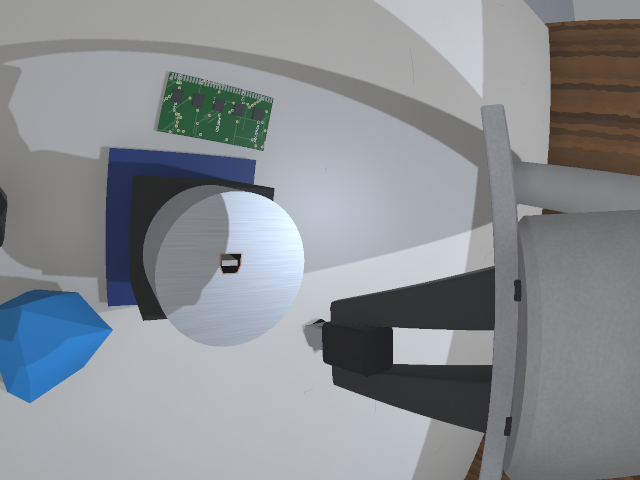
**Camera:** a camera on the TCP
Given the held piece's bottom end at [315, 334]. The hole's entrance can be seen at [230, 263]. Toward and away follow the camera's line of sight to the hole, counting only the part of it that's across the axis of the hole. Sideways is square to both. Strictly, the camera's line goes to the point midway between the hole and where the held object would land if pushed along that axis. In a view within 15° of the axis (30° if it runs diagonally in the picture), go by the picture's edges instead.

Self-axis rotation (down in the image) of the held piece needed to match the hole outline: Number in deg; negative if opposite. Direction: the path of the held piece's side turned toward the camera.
0

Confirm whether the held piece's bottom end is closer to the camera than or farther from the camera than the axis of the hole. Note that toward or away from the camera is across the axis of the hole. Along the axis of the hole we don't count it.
Farther

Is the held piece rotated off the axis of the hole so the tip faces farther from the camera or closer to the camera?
Farther

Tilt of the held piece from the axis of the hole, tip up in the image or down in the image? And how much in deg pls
Down, 12°

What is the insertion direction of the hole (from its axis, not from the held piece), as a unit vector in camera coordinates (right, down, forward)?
[-0.57, -0.21, 0.79]

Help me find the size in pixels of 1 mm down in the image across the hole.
2.6

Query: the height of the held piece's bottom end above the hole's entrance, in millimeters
36.1 mm

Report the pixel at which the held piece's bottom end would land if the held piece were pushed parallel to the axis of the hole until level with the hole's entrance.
[266, 298]
